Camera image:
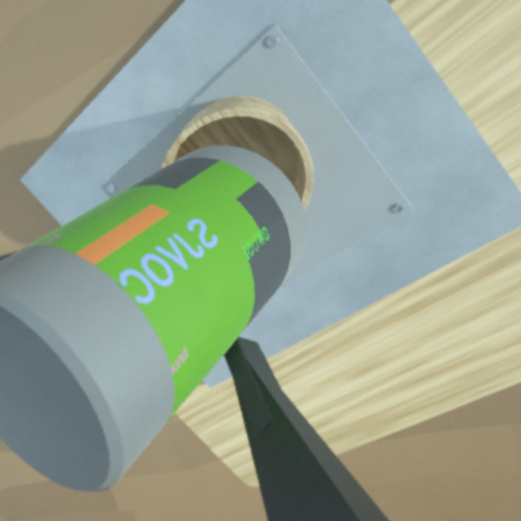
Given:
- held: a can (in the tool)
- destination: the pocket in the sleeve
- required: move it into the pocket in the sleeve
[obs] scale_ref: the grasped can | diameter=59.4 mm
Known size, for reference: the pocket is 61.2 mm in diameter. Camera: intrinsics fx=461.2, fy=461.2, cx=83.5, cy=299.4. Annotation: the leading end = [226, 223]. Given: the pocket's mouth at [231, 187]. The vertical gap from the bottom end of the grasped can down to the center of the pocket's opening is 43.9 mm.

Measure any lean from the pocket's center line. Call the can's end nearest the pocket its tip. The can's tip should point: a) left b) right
a
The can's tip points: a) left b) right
b
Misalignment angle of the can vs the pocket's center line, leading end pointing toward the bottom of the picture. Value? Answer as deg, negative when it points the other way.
-8
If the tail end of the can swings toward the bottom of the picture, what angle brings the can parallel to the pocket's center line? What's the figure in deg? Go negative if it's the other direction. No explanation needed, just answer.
-8
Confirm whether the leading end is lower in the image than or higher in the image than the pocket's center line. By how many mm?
3 mm lower
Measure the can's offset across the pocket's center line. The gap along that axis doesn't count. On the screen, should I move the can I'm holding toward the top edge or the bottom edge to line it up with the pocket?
top
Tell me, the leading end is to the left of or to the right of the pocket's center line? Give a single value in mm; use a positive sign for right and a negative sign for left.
-1
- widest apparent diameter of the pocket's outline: 144 px
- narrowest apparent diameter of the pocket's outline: 131 px
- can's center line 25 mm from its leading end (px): [193, 251]
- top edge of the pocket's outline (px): [242, 116]
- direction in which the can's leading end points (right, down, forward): [0.64, -0.48, 0.60]
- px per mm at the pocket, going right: 2.3
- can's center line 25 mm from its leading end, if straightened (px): [223, 246]
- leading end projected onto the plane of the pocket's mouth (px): [228, 194]
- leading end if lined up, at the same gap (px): [229, 216]
